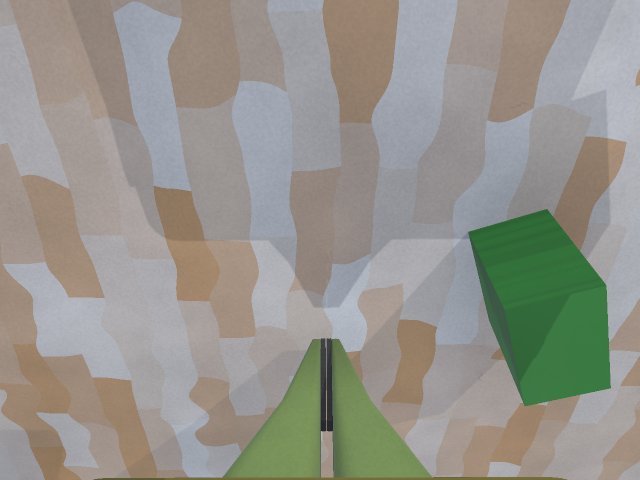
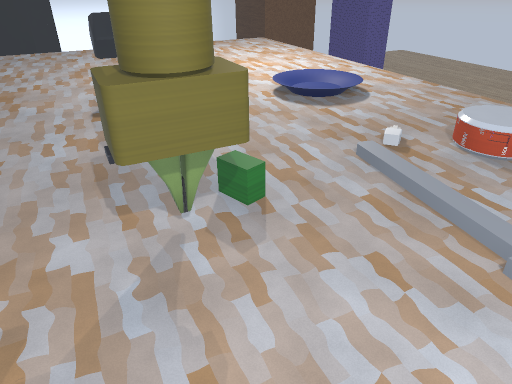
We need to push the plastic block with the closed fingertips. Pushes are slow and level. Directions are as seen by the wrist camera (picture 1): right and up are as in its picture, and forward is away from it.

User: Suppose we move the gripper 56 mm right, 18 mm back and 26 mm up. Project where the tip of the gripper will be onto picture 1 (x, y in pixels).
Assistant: (534, 262)

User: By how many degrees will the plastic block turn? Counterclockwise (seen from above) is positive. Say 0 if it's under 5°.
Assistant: -29

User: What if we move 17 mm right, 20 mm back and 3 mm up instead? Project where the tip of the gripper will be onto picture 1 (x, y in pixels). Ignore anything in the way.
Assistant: (392, 350)

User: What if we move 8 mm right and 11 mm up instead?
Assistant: (350, 309)
